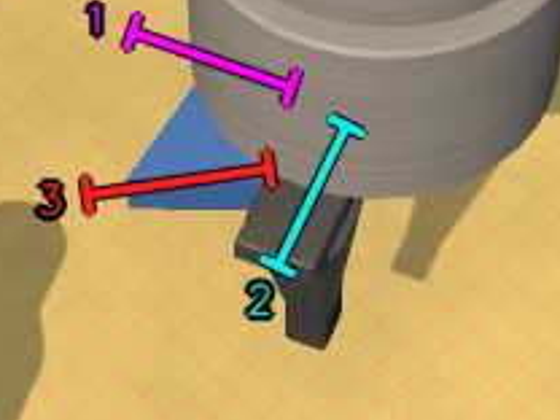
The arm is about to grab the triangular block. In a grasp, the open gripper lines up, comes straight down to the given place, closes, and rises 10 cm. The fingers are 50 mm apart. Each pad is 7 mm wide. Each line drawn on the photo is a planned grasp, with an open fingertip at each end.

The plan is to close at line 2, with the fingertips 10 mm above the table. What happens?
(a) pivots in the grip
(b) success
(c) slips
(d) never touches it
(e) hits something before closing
d
